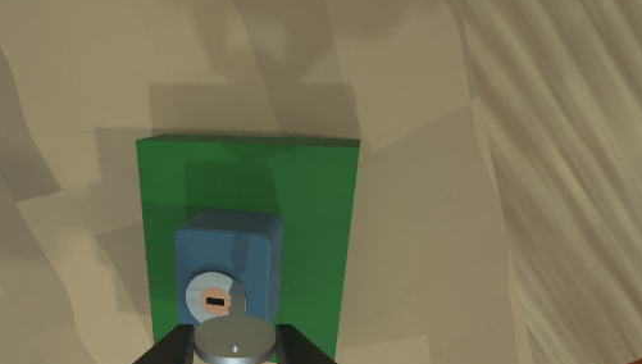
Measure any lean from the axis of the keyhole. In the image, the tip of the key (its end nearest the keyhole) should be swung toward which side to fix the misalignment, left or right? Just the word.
right

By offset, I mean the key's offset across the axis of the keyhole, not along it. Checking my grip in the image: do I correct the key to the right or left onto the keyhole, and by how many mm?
Left, 9 mm

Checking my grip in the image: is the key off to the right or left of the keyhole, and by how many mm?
Right, 9 mm

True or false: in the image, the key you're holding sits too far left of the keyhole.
False

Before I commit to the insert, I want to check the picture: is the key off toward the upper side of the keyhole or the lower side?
It's off toward the upper side in the picture.

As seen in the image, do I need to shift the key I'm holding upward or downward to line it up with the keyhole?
downward
